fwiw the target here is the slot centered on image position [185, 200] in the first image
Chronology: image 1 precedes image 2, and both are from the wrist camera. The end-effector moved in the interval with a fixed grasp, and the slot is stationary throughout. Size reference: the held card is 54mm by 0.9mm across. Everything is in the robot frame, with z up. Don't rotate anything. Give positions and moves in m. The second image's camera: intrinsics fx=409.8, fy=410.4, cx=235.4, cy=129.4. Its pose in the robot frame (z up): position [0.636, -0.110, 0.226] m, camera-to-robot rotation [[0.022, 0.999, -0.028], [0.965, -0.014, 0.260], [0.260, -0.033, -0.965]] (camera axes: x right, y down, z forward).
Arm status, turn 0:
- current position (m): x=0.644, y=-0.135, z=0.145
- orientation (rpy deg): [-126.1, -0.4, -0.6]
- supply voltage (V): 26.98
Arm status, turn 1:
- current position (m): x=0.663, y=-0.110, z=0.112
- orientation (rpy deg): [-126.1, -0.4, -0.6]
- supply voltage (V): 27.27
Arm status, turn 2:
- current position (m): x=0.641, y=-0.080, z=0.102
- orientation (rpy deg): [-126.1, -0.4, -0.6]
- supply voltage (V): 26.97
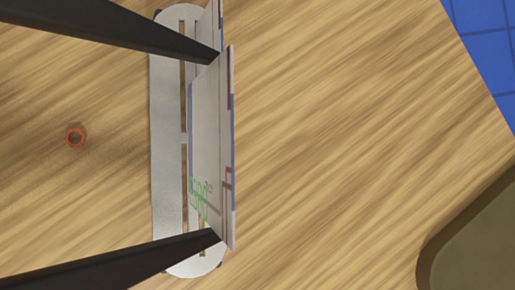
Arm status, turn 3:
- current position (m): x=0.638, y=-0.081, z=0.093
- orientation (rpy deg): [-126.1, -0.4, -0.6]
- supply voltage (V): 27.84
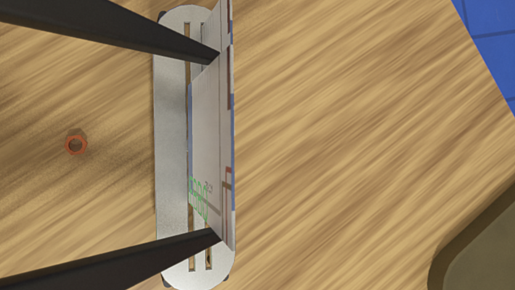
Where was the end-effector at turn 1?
x=0.663, y=-0.110, z=0.112
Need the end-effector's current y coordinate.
-0.081
